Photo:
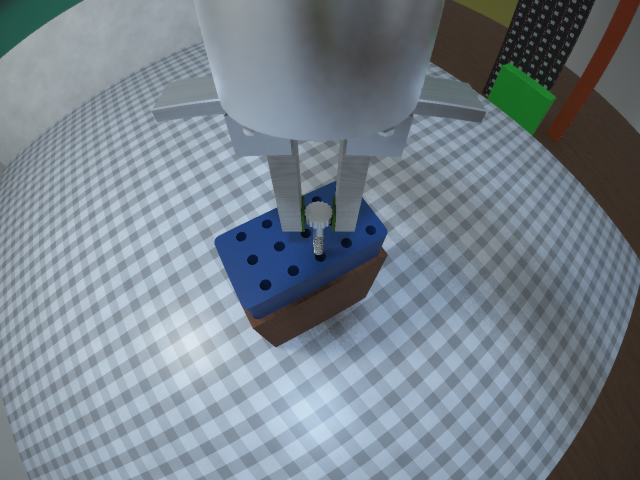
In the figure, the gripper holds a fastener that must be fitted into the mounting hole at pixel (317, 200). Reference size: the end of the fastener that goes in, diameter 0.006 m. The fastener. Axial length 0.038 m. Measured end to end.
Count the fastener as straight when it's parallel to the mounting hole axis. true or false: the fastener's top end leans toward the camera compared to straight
false
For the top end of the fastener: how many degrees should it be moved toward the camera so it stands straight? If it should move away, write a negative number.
+5°
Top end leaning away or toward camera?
away
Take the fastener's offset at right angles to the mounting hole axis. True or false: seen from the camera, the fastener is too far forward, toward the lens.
True
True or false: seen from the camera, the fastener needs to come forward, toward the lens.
False
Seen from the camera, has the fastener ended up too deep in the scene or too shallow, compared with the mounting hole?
Too shallow
